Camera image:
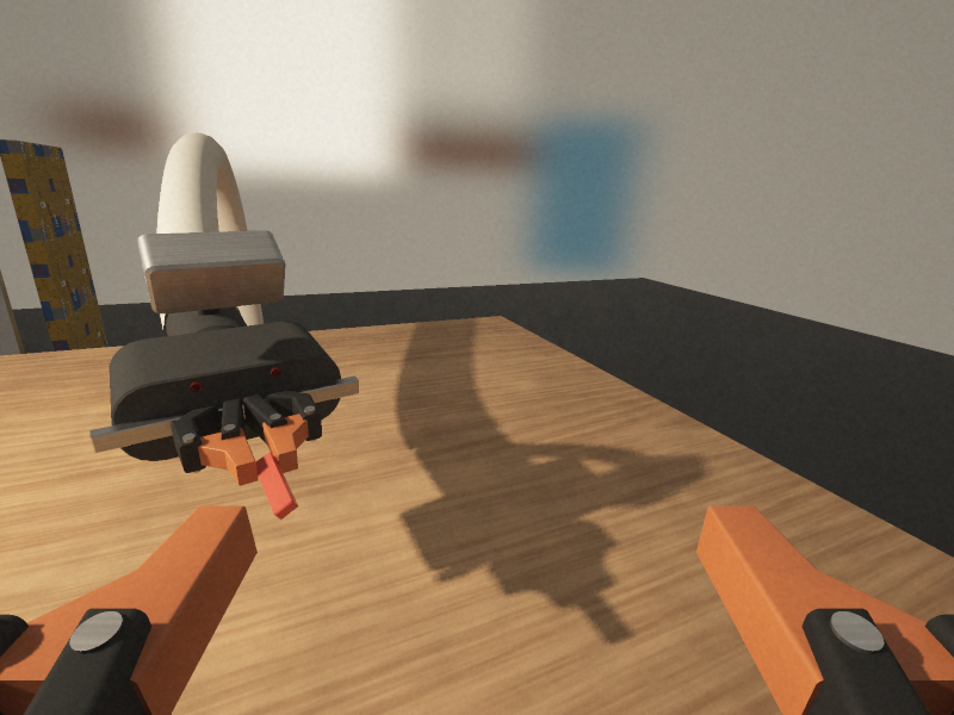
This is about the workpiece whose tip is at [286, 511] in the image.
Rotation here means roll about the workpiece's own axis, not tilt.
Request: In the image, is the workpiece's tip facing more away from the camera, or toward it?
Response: Toward

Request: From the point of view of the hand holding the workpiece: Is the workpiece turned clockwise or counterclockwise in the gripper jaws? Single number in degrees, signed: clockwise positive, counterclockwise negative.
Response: 29

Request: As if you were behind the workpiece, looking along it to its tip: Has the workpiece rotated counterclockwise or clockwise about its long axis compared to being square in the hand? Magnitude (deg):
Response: Clockwise, 29°
